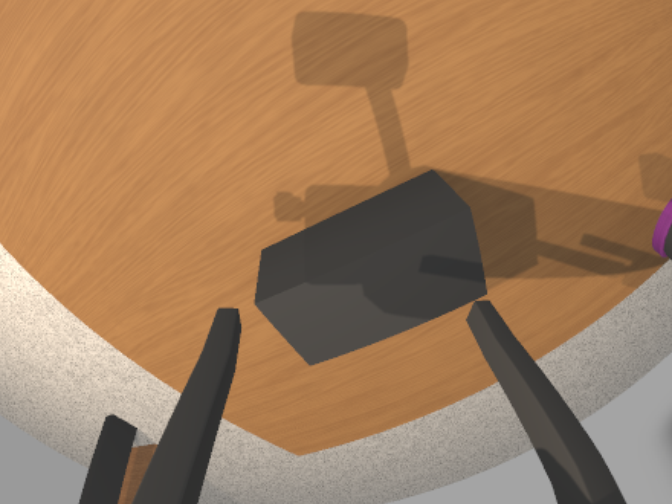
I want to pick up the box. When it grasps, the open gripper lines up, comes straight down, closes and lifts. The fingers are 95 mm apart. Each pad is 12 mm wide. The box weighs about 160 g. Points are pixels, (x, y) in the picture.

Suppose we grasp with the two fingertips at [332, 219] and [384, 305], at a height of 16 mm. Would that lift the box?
Yes.
